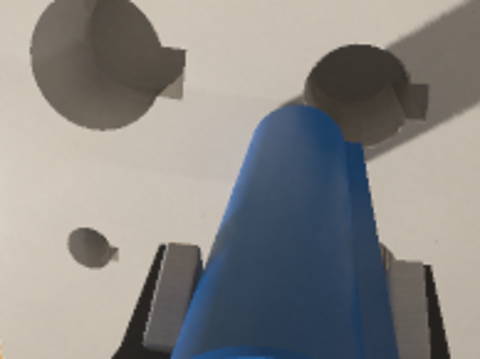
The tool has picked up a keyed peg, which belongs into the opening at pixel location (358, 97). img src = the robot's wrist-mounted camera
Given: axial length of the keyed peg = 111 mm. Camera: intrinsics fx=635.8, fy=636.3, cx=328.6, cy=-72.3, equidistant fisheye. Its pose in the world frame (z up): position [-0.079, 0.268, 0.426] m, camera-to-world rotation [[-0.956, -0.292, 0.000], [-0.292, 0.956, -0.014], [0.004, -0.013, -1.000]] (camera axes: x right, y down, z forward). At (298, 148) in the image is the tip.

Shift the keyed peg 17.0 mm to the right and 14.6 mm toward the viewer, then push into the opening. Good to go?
No. Twist the keyed peg 2 degrees clockwise, as seen from its tail end. Then make that move, and push it straight in.

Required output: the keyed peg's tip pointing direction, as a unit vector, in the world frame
[0.00, 0.00, -1.00]

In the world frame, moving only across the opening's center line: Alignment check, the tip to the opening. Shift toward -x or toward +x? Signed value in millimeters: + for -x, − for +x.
11.8

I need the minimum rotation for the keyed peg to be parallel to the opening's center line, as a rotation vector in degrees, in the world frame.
[0, 0, 0]

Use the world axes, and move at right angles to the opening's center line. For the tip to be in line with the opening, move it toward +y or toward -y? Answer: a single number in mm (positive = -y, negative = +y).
19.0

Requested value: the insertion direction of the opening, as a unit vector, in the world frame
[0.00, 0.00, -1.00]

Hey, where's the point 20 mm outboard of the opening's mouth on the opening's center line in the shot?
(363, 117)

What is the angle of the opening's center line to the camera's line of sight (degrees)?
15 degrees

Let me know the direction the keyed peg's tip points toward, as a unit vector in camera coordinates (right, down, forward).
[0.00, 0.01, 1.00]

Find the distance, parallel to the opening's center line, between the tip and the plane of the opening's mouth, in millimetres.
Can't tell exactly from nearly end-on: roughly 0 to 9 mm. A side view would settle it.

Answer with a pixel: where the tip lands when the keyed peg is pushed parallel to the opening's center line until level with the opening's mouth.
(298, 147)

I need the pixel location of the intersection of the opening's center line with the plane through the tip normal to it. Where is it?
(359, 98)
